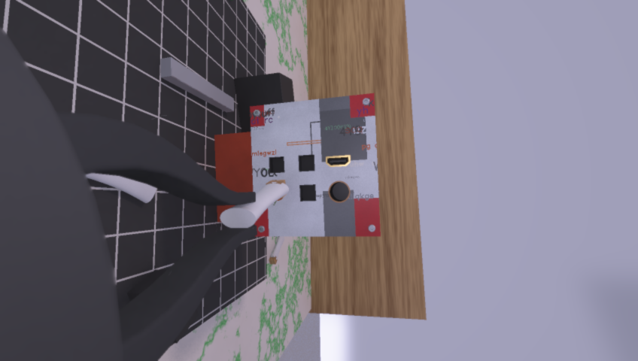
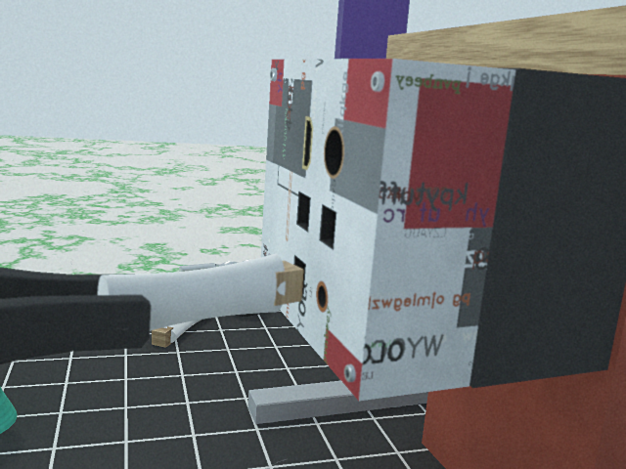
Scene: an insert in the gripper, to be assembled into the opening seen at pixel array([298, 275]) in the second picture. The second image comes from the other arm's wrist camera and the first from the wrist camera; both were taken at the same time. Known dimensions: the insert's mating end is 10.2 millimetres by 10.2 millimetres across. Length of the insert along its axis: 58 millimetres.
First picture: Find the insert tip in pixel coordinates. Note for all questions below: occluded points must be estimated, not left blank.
(279, 187)

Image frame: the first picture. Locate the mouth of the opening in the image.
(276, 164)

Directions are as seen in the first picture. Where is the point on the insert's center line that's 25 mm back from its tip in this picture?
(264, 197)

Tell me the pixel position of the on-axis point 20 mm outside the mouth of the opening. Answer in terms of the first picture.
(265, 162)

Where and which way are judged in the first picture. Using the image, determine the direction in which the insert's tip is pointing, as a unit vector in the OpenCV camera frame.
[0.19, -0.23, 0.95]

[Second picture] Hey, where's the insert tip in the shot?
(293, 280)

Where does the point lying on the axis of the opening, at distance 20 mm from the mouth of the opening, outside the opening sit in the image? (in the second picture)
(240, 278)

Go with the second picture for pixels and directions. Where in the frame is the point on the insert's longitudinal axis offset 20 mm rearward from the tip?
(235, 289)

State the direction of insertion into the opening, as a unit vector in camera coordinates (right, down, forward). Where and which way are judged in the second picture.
[0.93, -0.02, 0.37]

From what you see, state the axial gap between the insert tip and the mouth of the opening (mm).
7.7

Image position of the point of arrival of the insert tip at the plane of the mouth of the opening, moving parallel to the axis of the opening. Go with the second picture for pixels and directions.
(317, 279)

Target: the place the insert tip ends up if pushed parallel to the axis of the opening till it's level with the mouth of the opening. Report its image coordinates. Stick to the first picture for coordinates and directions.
(282, 186)

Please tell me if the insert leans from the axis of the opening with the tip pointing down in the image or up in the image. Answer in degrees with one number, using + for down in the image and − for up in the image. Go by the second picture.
-5

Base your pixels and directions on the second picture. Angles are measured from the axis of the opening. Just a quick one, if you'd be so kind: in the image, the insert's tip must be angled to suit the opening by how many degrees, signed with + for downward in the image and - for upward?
+5°

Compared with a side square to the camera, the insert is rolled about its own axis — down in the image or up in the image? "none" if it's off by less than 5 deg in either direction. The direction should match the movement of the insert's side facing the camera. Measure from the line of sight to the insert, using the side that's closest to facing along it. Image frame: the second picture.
Down

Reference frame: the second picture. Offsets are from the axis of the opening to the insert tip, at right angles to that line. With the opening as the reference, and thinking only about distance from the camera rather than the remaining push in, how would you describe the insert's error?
Closer to the camera than the target

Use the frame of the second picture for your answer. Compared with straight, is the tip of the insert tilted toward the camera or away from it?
The tip is tilted 13° away from the camera.

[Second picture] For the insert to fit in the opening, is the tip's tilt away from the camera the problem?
Yes

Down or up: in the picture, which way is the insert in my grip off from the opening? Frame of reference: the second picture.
down

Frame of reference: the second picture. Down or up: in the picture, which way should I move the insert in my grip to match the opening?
up

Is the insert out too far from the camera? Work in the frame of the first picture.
No
